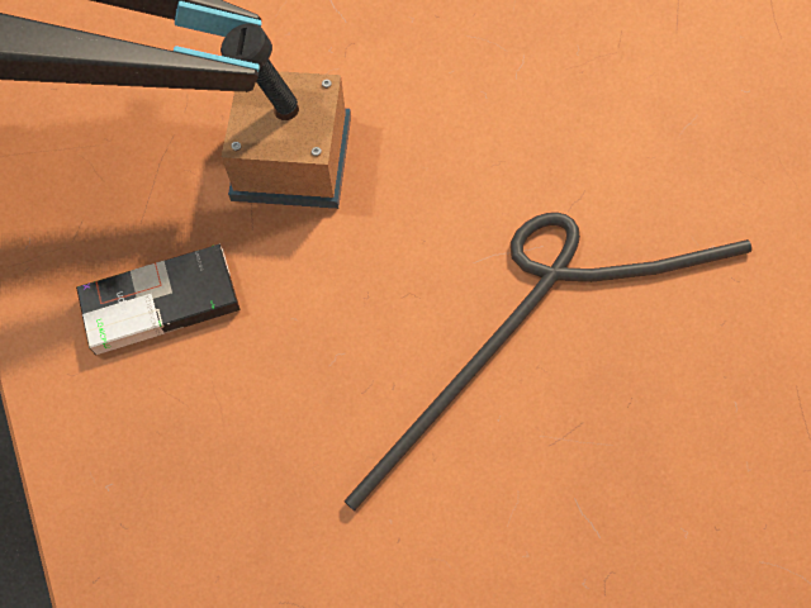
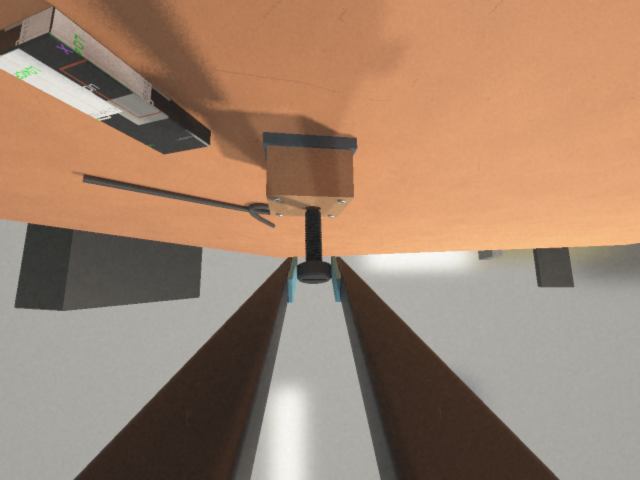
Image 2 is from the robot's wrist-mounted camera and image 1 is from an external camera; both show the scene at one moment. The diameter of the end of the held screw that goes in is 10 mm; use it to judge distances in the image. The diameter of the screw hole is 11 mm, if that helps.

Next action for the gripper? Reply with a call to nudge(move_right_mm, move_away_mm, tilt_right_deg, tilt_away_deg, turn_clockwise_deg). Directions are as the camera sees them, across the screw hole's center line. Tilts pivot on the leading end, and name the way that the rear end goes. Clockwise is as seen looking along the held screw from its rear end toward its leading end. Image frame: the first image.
nudge(-0.9, -0.3, 16, -5, 0)
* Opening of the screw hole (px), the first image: [286, 109]
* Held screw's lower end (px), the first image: [287, 105]
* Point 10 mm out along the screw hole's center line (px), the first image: [282, 95]
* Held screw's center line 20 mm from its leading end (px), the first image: [266, 76]
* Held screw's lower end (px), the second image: [312, 212]
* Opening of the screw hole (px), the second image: [312, 208]
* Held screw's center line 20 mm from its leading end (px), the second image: [313, 242]
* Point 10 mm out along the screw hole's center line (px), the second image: [312, 224]
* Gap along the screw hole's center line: 2.3 mm
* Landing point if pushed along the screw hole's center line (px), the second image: [312, 208]
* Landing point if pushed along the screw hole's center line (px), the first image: [288, 108]
